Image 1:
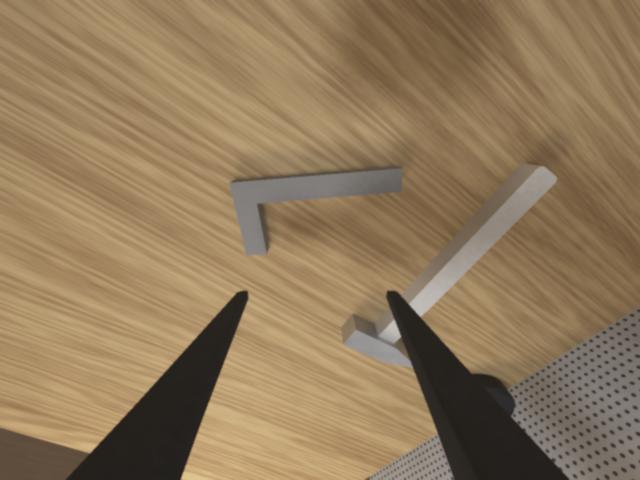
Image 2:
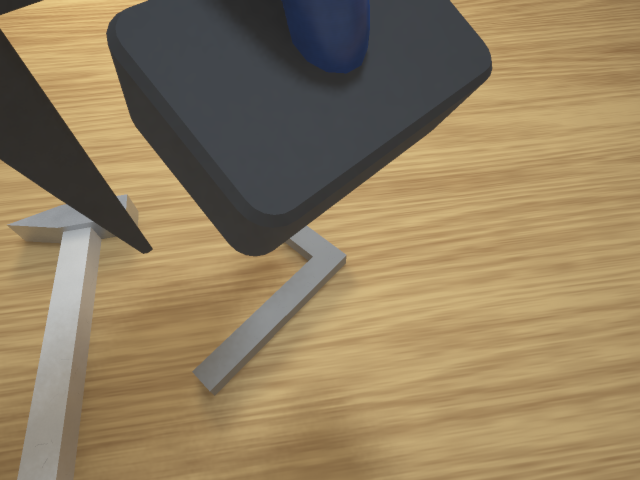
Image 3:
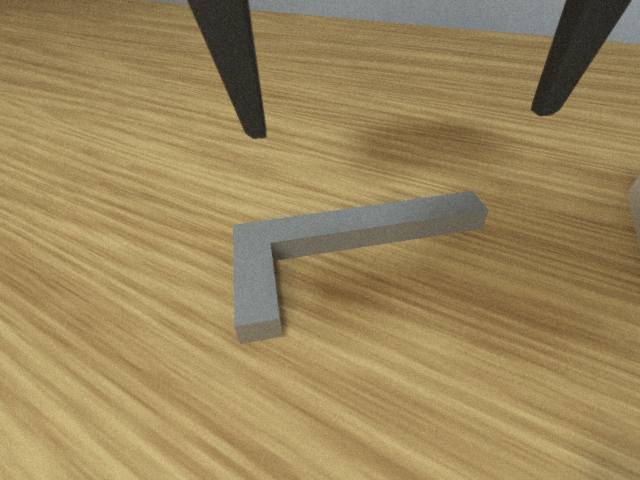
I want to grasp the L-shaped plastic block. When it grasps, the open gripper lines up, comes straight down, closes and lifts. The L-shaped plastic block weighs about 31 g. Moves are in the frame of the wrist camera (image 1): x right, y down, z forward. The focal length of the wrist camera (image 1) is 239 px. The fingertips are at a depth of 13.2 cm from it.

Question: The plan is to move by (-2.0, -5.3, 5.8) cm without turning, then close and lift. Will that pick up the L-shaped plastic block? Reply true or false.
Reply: false

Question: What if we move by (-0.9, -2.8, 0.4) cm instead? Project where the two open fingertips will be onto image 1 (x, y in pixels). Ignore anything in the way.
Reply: (233, 243) and (367, 243)

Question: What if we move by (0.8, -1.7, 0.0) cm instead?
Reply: (262, 264) and (400, 263)
